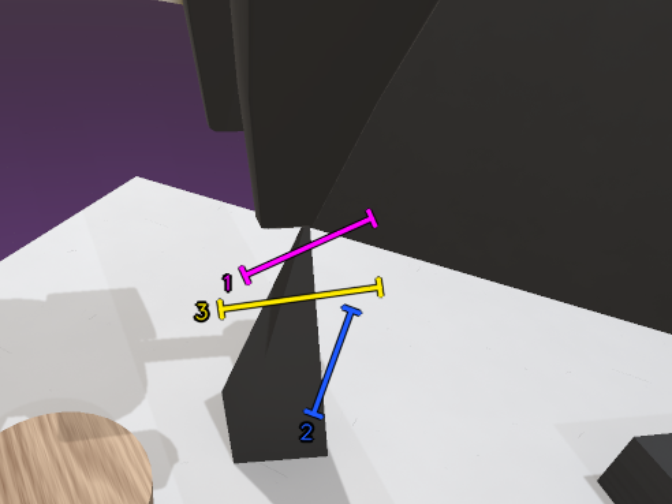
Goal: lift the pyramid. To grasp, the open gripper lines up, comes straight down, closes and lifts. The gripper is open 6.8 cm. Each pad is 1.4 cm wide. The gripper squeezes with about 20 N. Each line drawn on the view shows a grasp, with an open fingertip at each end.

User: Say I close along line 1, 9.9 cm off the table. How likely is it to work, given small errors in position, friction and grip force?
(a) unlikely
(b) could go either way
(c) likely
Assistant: c
